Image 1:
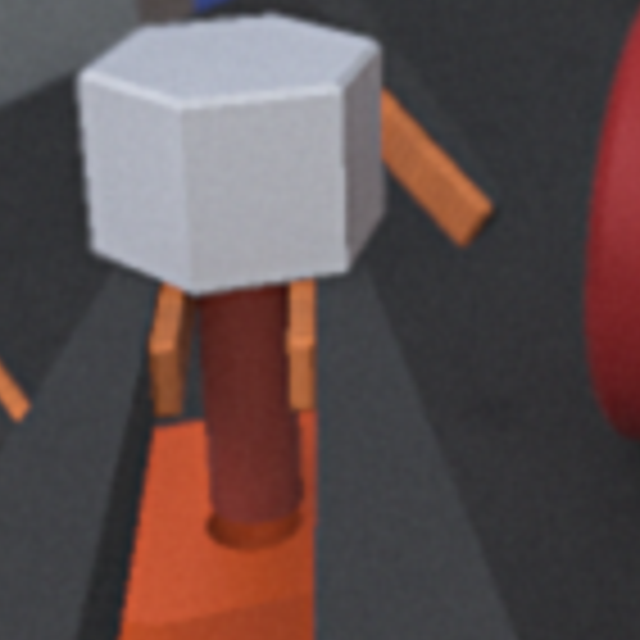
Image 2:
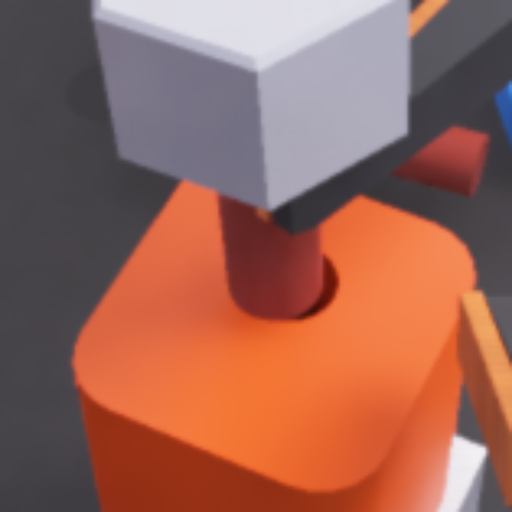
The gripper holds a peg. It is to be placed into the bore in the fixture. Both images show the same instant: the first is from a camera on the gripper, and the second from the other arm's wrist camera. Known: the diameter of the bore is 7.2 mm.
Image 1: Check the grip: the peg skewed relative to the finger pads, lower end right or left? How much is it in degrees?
0°

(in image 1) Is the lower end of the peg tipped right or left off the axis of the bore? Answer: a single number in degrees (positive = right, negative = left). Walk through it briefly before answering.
Lower end at (256, 497)
30 mm back along its center line: (236, 119)
If it were straight, that would be at (225, 124)
The difference has a component of 11.1 px right
At about 14.76 px/mm, that's 11.1 / 14.76 = 0.8 mm
Its rear end leans asin(0.8 / 30) = 2° that way, so its lower end points left
Final answer: -2

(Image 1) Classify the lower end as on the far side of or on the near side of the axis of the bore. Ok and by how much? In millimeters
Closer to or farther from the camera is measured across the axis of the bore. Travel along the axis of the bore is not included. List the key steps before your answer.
Image 1: lower end at (256, 497), bore at (253, 522)
Image 2: lower end at (275, 281), bore at (290, 281)
Let g be the gap along the axis, d the offset away from image 1's camera, and s the offset to the right in image 1
s ≈ 0.4 mm
In image 1 it looks 1.8 mm out along the axis: 0.82 g + 0.57 d = 1.8
In image 2 it looks 0.0 mm out along the axis: 0.59 g - 0.66 d + 0.48 s = 0.0
Solving: g = 1.2 mm, d = 1.4 mm
Final answer: far side, 1.4 mm

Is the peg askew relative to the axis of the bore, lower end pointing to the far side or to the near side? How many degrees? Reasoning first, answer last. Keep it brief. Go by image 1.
Lower end at (256, 497)
30 mm back along its center line: (236, 119)
If it were straight, that would be at (225, 124)
The difference has a component of 4.3 px to the far side
At about 5.19 px/mm, that's 4.3 / 5.19 = 0.8 mm
Its rear end leans asin(0.8 / 30) = 2° that way, so its lower end points to the near side
Final answer: near side, 2°

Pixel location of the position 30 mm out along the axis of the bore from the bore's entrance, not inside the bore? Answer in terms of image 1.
(221, 149)

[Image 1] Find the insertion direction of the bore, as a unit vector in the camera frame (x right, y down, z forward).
[0.04, 0.92, 0.39]

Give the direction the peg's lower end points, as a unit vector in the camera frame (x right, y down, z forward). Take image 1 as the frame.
[0.02, 0.93, 0.37]

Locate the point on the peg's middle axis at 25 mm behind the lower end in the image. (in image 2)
(255, 47)

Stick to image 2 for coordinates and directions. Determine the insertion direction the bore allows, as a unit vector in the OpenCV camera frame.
[0.01, 0.59, 0.81]

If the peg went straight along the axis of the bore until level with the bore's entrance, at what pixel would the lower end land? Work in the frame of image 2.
(275, 291)

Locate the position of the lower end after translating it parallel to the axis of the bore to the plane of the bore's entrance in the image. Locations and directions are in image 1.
(257, 511)

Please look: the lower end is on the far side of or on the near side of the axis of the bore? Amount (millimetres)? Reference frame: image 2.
near side, 0.8 mm

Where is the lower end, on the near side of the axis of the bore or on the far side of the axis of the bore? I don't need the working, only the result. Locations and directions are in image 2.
near side
